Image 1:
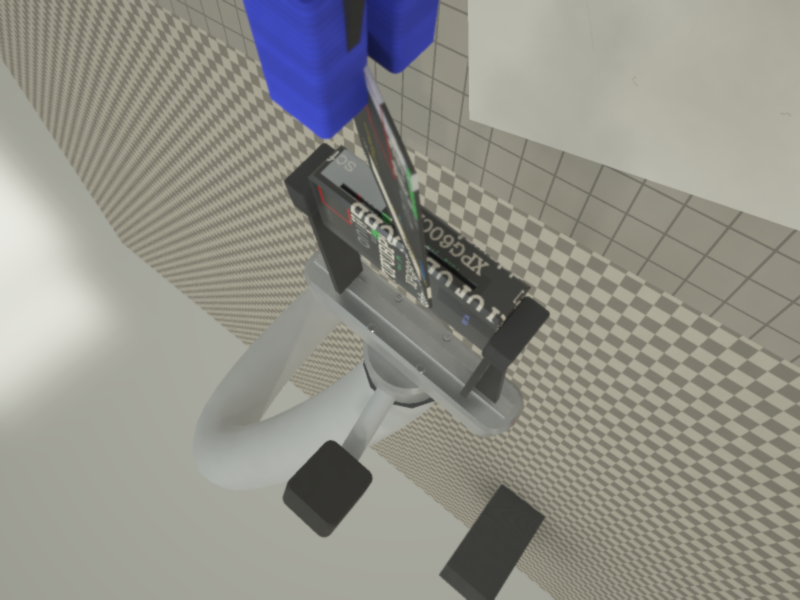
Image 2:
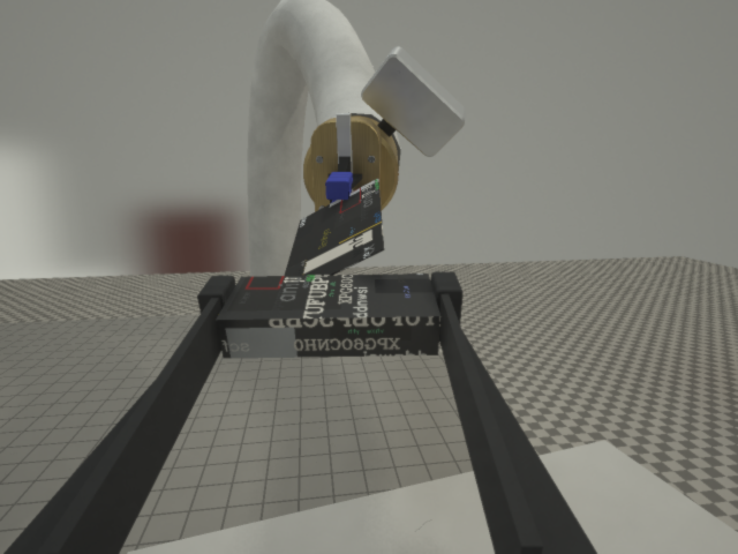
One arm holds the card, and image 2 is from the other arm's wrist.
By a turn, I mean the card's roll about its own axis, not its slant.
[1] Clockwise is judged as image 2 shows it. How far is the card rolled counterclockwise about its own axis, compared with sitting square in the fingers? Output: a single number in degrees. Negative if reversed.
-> +28
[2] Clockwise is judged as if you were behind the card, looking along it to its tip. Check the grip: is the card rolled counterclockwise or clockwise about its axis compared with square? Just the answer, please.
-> Clockwise
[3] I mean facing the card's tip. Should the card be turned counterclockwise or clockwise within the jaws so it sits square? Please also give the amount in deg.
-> Clockwise, 28 deg
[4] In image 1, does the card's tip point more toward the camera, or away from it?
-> Away
